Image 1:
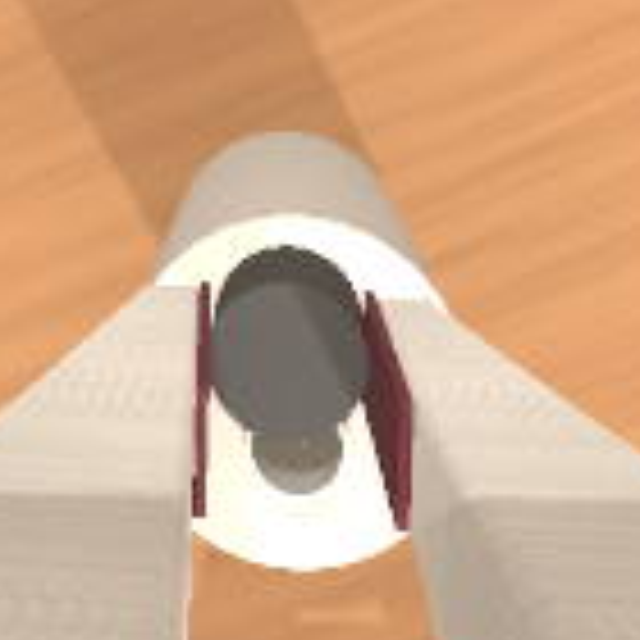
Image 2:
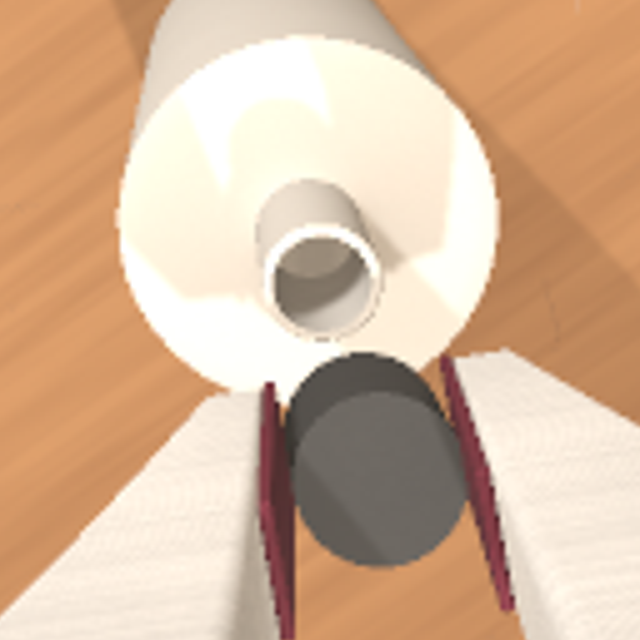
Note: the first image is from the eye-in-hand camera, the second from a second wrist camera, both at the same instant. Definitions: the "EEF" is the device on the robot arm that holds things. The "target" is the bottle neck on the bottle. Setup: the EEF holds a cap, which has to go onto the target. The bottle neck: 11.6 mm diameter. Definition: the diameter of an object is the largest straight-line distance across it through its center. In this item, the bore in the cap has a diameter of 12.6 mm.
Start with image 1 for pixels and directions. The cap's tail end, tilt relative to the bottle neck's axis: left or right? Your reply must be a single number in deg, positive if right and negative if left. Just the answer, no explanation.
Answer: -1.9

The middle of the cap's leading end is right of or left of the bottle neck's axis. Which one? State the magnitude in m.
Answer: 0.000 m

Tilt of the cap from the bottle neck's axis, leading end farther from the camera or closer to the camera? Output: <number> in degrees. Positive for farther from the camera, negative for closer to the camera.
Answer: -5.0

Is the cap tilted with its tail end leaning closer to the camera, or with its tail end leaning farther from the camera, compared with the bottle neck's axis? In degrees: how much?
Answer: Farther, 5.0°

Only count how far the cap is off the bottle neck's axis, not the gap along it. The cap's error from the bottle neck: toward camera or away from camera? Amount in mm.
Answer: Toward camera, 14 mm.

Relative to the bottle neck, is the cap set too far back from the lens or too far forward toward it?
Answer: Too far forward toward the lens, 14 mm.
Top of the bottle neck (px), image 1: (296, 448)
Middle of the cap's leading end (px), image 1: (288, 317)
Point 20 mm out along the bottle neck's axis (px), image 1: (300, 527)
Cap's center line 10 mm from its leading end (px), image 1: (286, 352)
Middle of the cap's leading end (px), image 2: (363, 430)
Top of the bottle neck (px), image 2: (321, 284)
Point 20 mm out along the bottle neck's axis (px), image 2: (341, 365)
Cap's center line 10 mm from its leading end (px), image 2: (376, 469)
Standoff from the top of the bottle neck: 0.002 m
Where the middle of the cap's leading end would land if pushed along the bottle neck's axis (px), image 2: (360, 420)
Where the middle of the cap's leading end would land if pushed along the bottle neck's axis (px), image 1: (288, 311)

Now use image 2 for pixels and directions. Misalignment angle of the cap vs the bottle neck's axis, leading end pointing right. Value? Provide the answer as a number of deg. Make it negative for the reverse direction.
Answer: -1.8

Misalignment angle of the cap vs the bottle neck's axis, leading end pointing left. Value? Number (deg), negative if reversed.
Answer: 1.8

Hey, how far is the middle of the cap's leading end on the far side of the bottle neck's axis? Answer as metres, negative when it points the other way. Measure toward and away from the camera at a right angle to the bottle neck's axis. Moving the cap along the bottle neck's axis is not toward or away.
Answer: 0.014

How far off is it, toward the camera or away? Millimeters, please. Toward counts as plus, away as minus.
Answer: -14 mm
